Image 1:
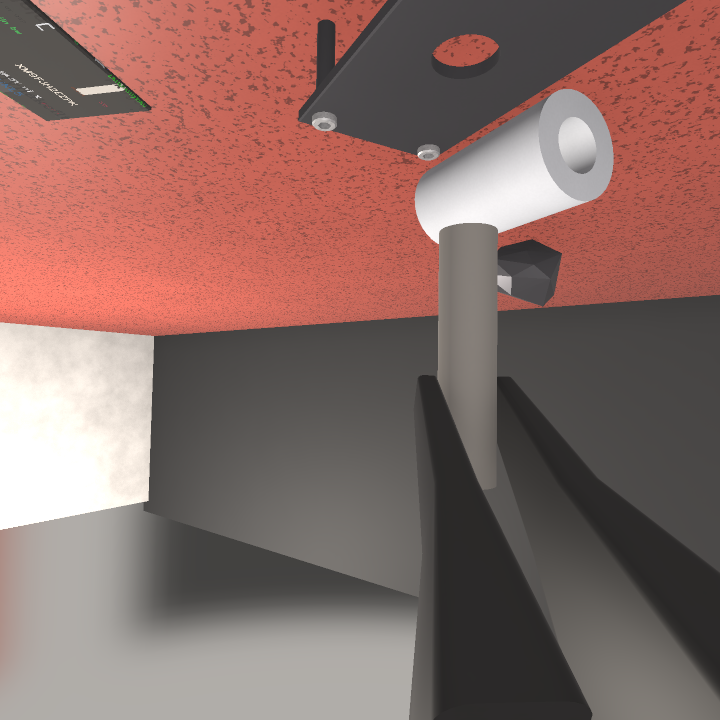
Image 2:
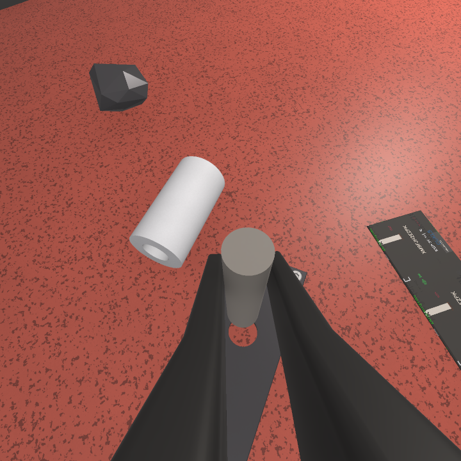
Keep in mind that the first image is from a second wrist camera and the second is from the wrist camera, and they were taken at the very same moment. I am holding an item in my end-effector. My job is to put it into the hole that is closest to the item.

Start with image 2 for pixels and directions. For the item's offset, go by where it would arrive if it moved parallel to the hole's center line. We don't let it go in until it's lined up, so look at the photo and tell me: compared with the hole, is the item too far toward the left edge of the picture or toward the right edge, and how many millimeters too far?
Toward the left edge, 1.0 mm

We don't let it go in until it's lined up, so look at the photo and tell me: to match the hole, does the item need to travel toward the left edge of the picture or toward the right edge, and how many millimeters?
Toward the right edge, 1.0 mm
